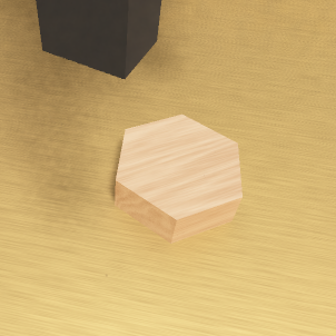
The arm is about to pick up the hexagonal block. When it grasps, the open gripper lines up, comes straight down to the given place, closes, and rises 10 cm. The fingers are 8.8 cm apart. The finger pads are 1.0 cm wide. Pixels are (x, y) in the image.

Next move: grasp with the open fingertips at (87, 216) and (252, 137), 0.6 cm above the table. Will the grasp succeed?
Yes.
